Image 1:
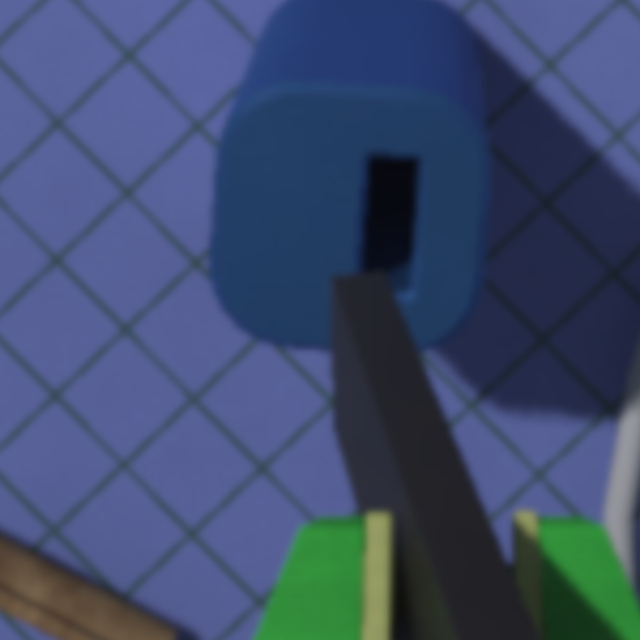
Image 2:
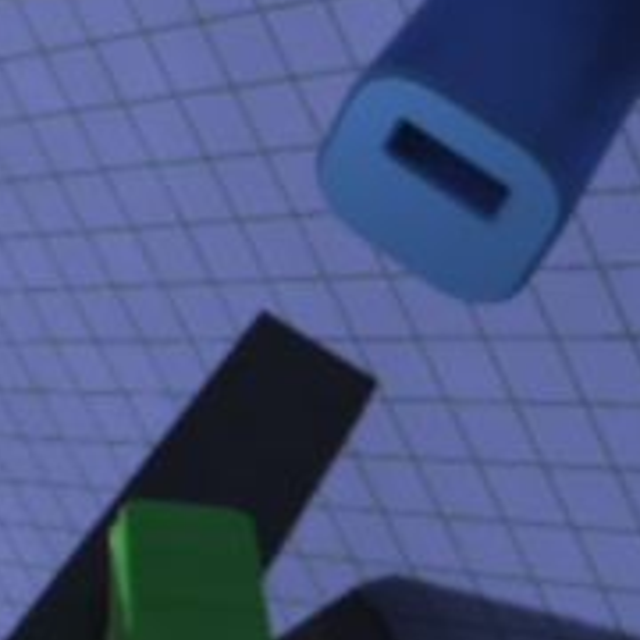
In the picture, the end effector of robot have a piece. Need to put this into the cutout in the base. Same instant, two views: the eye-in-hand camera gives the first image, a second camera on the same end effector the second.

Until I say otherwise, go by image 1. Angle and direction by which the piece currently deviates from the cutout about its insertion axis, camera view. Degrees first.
4.8° counterclockwise
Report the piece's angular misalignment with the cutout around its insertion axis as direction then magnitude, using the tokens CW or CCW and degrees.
CCW 4.8
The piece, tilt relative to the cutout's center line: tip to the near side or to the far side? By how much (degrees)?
Near side, 0.6°
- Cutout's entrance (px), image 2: (446,171)
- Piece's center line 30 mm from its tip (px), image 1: (430,552)
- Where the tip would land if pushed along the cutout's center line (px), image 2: (437,179)
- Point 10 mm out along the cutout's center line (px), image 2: (408,226)
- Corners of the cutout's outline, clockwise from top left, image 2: (402,120), (510,191), (491,221), (385,151)
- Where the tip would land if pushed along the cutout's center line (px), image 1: (372,221)
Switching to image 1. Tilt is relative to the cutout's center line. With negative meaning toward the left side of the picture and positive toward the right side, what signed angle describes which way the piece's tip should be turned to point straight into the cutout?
+11.2°
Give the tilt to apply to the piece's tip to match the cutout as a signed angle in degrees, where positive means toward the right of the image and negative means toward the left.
+11.2°
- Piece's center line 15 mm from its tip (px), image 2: (246,456)
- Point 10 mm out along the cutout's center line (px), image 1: (387,264)
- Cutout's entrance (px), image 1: (389,226)
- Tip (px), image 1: (359,349)
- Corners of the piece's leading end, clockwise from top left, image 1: (330,275), (385,271), (387,421), (332,427)
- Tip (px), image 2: (312,360)
